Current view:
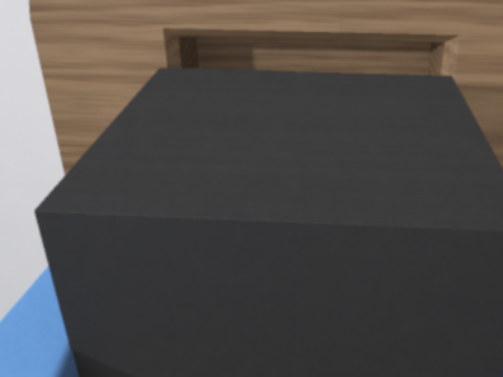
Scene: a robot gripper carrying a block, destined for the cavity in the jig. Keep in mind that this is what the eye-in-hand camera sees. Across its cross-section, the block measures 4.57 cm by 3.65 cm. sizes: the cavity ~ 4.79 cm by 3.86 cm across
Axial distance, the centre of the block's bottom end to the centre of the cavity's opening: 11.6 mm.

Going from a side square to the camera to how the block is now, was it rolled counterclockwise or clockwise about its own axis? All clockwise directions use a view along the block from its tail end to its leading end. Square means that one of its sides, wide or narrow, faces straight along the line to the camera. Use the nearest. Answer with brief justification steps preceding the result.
Across its leading end, its midline runs from (171, 166) to (438, 175)
Square to the camera, that would run from (170, 156) to (436, 185)
So it's rolled about 5° counterclockwise
Final answer: Counterclockwise
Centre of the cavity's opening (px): (308, 139)
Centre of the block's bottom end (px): (303, 170)
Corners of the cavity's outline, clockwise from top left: (175, 39), (447, 45), (423, 225), (193, 216)
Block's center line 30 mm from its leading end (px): (288, 306)
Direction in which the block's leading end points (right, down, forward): [0.06, -0.42, 0.91]
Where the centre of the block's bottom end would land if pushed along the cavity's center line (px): (306, 138)
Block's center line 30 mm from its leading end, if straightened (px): (288, 306)
